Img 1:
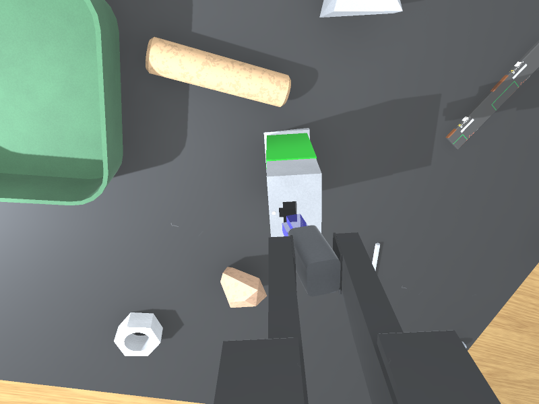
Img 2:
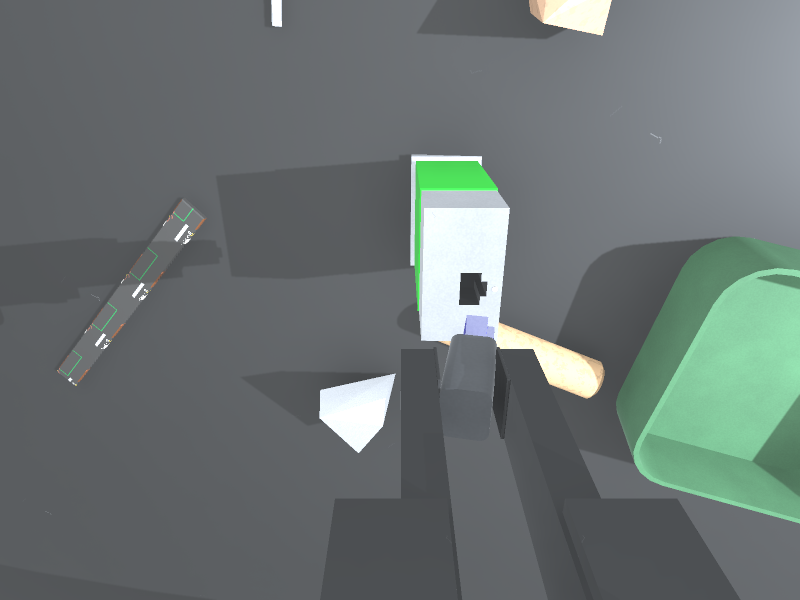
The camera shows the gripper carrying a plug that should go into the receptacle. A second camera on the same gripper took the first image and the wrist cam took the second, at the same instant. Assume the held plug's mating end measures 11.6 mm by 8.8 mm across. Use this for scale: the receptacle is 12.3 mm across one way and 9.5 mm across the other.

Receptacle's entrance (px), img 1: [290, 212]
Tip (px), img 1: [293, 225]
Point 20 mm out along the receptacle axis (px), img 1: [292, 231]
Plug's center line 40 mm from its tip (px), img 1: [322, 276]
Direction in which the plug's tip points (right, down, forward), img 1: [-0.20, -0.40, 0.89]
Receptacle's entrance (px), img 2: [470, 289]
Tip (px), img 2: [476, 331]
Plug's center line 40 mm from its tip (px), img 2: [464, 412]
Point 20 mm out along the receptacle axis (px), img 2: [478, 315]
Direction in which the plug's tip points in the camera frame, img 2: [0.20, -0.44, 0.88]
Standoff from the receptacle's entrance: 22.5 mm
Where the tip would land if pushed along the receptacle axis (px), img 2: [467, 300]
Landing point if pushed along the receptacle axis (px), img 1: [290, 204]

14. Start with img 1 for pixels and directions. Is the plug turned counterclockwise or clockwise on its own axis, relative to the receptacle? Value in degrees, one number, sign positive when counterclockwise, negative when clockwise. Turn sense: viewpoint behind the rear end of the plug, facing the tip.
0

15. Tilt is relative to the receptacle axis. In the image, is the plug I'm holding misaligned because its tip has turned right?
No

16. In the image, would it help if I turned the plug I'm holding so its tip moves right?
Yes

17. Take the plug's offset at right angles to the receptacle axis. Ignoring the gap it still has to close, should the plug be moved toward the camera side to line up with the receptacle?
No

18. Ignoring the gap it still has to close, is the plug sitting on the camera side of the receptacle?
Yes
